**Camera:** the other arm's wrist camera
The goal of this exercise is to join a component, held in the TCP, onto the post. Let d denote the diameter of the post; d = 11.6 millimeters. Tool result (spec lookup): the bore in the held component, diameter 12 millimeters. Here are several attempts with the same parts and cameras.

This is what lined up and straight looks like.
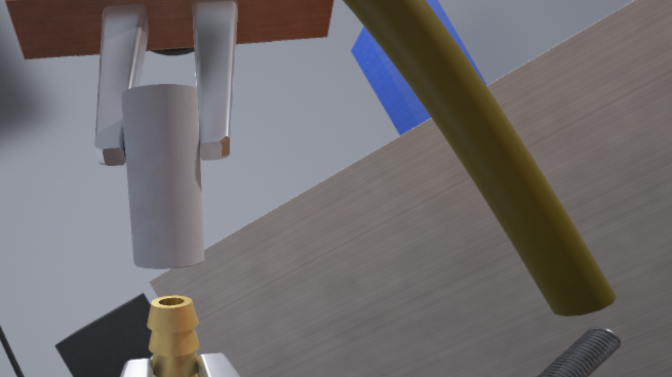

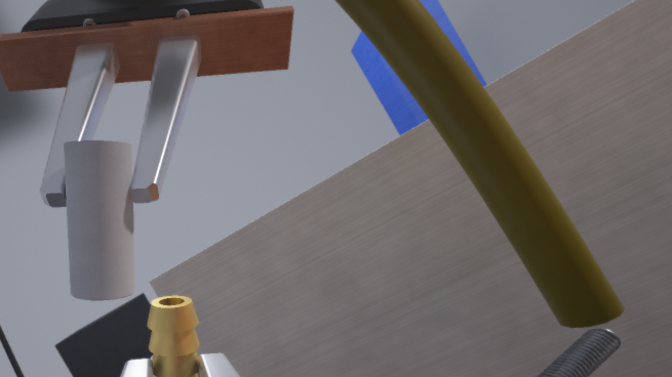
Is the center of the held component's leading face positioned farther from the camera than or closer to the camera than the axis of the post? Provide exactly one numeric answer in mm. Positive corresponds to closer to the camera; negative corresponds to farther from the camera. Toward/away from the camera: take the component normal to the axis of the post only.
-10.1
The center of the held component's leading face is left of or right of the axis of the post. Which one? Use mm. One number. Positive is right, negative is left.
-15.5
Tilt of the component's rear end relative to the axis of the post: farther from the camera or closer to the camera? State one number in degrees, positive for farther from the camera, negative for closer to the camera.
2
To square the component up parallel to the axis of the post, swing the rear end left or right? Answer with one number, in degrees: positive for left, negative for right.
3

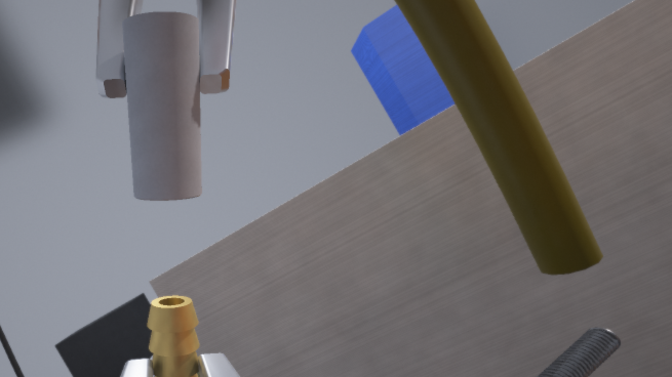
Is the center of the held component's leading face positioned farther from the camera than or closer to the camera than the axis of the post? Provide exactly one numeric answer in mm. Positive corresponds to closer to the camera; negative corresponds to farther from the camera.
-6.2
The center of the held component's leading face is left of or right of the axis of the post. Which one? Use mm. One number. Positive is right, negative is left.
0.6
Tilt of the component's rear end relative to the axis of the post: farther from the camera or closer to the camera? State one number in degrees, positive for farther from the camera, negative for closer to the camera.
-6
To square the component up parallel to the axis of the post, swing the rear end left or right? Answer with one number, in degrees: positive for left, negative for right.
1

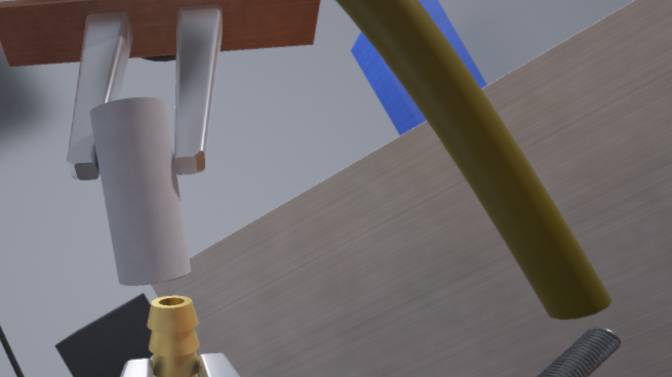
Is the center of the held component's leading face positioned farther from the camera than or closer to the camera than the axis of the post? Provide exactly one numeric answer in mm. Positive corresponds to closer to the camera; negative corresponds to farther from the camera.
2.9
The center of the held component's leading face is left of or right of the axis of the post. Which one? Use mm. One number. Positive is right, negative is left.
-3.2
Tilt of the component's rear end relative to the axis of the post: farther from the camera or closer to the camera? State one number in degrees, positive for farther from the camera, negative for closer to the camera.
4
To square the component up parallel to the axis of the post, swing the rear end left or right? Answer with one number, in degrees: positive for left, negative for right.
-5

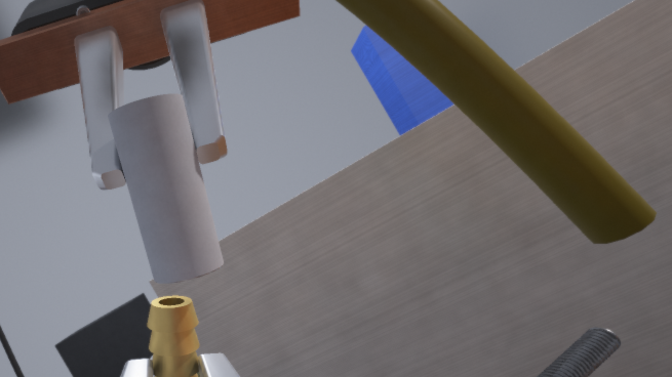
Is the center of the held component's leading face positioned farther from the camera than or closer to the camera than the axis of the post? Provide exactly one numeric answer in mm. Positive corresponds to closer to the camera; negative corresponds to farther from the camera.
2.1
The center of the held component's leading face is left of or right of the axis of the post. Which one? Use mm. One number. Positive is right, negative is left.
4.1
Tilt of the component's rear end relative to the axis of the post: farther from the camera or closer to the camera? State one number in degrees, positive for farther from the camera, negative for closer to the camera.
1
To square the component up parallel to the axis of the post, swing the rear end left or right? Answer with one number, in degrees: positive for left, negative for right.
-12

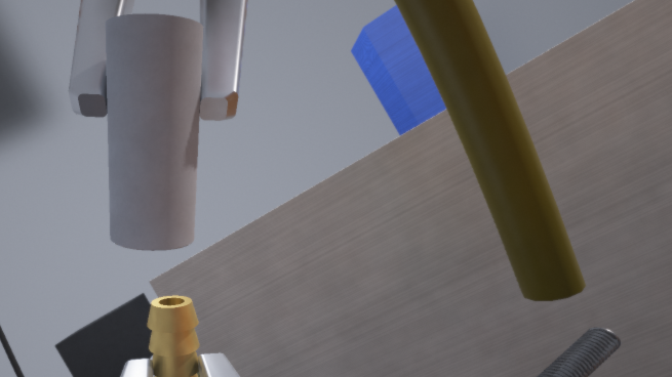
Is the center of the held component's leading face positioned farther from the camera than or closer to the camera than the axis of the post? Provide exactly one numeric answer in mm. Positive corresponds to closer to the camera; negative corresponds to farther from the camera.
12.5
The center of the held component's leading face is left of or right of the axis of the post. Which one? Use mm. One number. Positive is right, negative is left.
-3.1
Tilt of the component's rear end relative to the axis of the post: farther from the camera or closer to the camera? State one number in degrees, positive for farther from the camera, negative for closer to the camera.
-7
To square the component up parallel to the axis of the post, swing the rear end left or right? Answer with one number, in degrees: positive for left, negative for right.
4

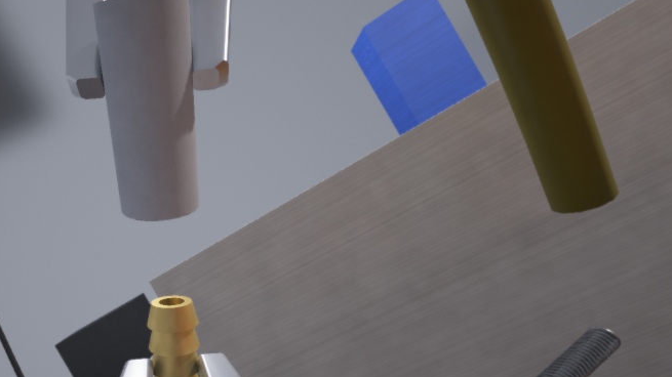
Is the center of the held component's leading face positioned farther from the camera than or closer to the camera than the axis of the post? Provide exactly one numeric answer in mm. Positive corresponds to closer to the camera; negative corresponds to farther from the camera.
5.7
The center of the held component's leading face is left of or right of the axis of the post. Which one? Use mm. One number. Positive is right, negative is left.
-1.1
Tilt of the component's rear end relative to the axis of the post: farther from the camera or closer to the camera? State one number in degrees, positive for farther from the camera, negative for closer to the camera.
-15
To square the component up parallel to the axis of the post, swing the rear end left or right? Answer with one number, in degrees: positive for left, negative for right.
-2

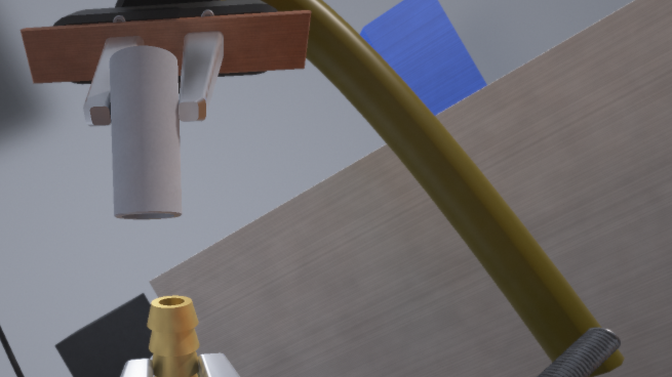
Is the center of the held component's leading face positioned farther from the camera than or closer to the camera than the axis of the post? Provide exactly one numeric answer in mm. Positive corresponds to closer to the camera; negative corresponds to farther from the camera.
-6.0
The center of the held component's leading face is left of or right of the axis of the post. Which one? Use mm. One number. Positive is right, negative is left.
-4.0
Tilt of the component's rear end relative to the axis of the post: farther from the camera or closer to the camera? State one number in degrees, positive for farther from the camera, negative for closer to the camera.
11
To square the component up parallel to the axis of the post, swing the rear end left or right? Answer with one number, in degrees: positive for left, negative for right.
2
